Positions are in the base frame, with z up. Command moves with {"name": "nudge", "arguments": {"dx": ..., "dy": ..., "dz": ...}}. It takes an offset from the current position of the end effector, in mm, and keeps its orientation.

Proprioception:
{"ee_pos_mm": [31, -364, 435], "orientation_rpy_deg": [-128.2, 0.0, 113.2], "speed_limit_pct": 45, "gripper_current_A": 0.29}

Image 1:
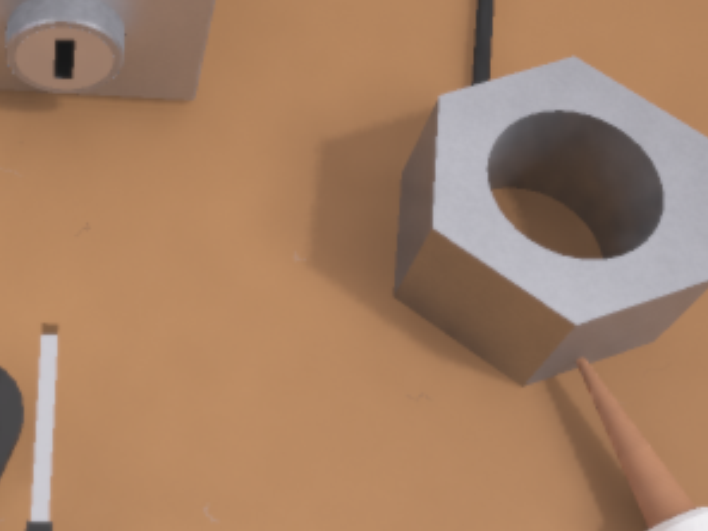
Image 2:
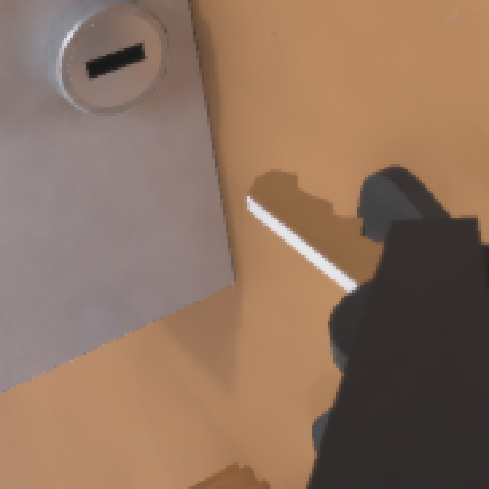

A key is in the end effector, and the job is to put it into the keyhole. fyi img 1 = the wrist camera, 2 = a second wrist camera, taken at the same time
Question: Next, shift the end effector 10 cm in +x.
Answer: {"name": "nudge", "arguments": {"dx": 100, "dy": 0, "dz": 0}}
